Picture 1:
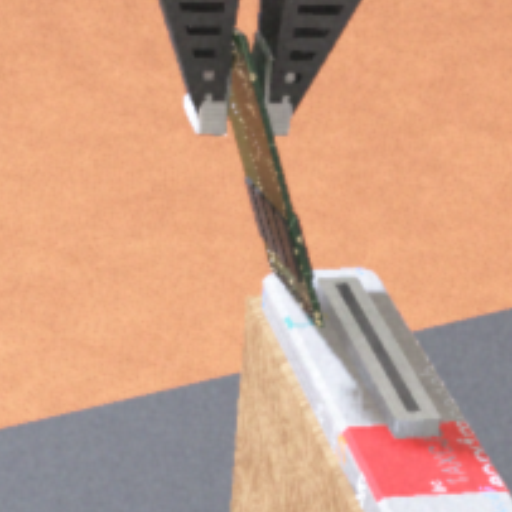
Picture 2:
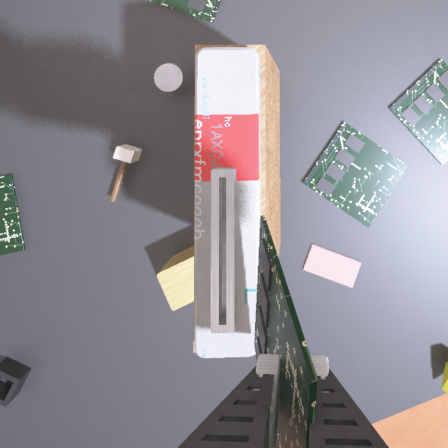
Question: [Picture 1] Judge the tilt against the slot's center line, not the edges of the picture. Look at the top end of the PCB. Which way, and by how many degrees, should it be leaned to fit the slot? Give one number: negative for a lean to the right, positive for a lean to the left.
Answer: -19.2°

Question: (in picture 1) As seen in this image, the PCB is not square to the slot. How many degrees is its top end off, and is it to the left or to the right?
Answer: 19.2 degrees, to the left

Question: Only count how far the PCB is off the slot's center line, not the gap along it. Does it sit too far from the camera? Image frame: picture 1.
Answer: Yes.

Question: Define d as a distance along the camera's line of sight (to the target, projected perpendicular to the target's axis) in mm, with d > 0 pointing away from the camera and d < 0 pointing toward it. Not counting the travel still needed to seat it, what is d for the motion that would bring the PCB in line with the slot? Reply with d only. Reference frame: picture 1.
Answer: -5

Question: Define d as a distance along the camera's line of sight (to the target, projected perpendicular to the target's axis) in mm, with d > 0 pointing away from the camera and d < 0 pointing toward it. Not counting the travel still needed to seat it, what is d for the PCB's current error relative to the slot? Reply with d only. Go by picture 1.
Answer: 5

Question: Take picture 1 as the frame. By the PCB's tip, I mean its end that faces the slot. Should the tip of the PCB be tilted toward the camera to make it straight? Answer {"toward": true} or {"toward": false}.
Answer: {"toward": false}

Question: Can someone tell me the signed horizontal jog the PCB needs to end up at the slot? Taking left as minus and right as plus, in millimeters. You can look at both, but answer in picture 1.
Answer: +18 mm

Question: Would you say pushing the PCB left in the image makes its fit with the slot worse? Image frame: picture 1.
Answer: Yes
